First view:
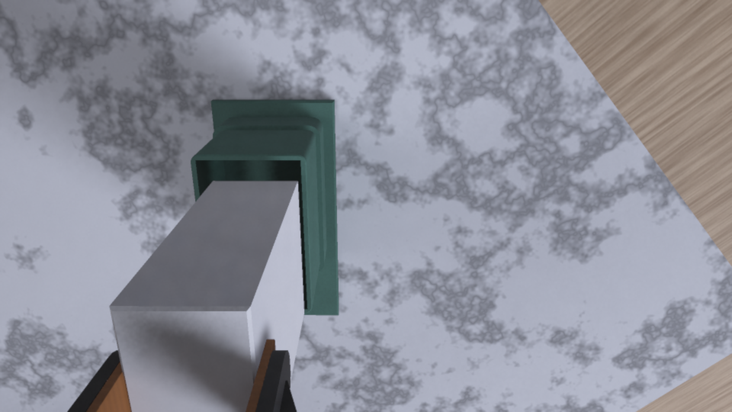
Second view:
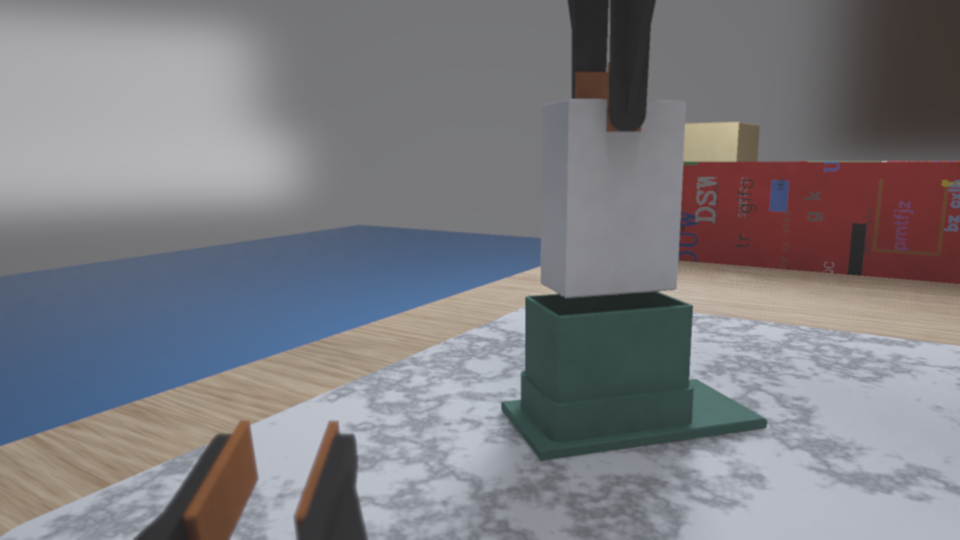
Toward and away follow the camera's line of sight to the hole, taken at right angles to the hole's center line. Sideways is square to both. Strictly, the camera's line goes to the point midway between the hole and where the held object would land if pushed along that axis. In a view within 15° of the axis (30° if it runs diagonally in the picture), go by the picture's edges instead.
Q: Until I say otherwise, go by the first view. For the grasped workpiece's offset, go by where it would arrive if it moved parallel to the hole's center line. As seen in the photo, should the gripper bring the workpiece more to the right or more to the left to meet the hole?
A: It should bring it more to the left.
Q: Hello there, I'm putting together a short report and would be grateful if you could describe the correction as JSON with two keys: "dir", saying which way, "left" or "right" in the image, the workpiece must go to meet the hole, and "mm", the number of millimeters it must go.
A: {"dir": "left", "mm": 4}
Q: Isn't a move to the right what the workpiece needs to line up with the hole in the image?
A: No
